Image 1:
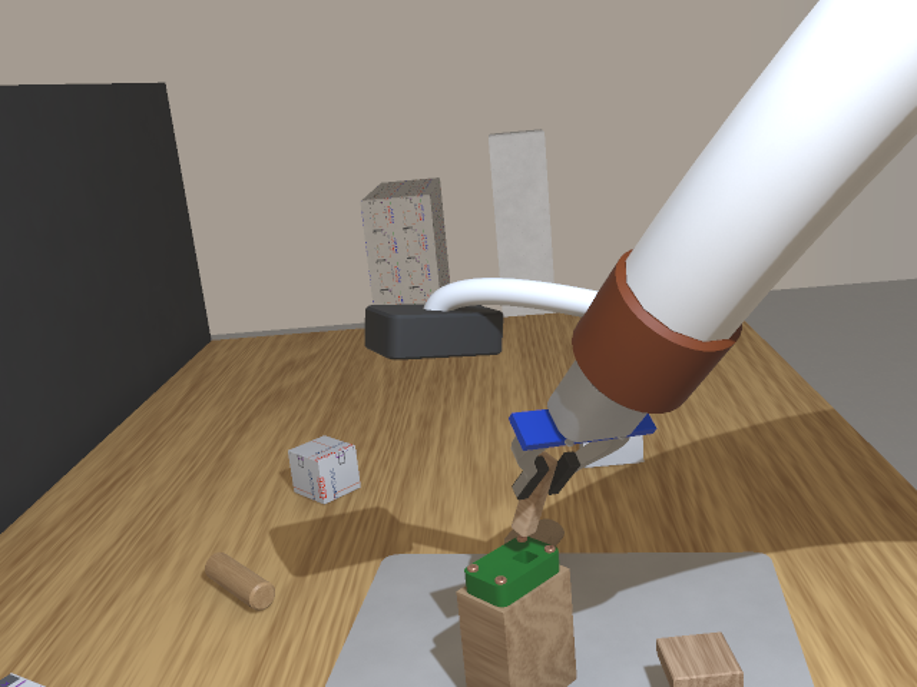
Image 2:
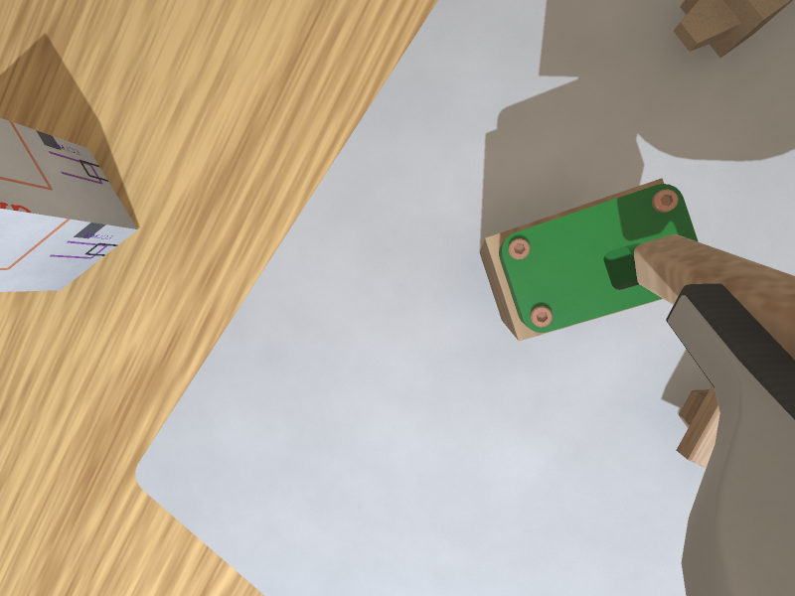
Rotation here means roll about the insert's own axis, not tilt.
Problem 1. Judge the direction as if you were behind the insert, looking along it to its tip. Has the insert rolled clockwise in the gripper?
no
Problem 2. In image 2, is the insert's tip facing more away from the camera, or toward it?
away
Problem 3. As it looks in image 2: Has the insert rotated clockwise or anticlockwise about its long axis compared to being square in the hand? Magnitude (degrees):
anticlockwise, 17 deg
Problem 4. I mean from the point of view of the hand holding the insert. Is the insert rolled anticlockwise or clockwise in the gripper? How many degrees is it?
anticlockwise, 17 deg
